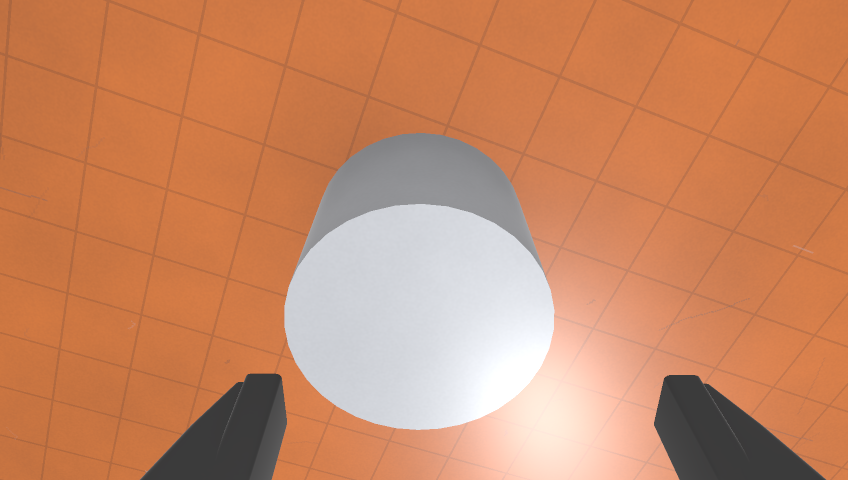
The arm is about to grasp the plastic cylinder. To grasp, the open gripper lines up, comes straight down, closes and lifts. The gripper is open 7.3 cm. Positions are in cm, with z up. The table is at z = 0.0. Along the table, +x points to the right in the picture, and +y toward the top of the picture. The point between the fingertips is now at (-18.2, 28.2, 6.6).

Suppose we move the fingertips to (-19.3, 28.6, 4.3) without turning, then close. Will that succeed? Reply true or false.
true

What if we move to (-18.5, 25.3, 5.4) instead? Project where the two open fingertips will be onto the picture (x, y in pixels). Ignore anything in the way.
(298, 462) and (609, 463)

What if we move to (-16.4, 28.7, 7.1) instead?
(373, 399) and (769, 401)

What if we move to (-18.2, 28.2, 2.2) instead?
(319, 283) and (599, 284)

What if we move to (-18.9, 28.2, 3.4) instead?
(282, 310) and (584, 311)

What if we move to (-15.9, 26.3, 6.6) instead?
(404, 468) and (752, 469)
